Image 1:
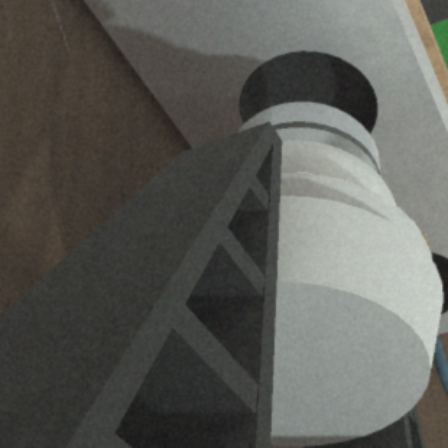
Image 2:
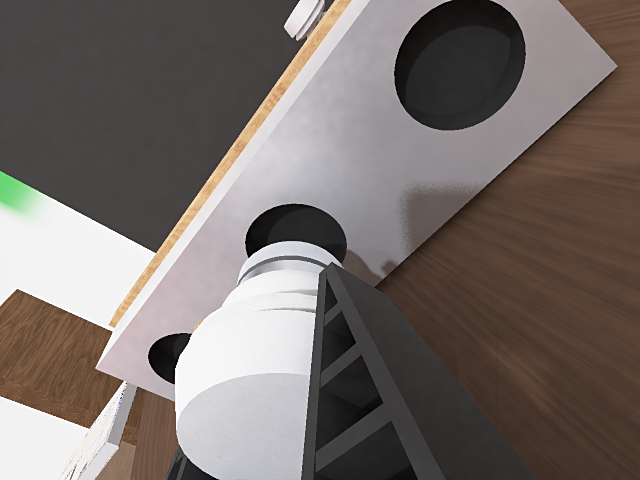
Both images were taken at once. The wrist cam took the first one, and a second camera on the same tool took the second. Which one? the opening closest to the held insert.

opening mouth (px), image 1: [308, 110]
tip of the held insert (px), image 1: [304, 159]
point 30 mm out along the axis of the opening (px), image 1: [299, 218]
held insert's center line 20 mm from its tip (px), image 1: [297, 242]
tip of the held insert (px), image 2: [293, 282]
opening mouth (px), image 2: [296, 247]
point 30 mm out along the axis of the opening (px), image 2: [290, 326]
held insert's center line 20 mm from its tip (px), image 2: [289, 343]
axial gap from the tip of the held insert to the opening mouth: 15.1 mm
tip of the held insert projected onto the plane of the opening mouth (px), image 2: [296, 247]
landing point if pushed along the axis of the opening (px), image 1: [308, 110]
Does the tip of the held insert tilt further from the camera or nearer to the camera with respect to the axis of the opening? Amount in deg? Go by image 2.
0 deg
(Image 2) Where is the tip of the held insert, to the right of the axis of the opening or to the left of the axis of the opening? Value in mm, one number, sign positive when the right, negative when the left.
0.0
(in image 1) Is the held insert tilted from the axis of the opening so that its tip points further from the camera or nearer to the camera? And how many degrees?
0 deg
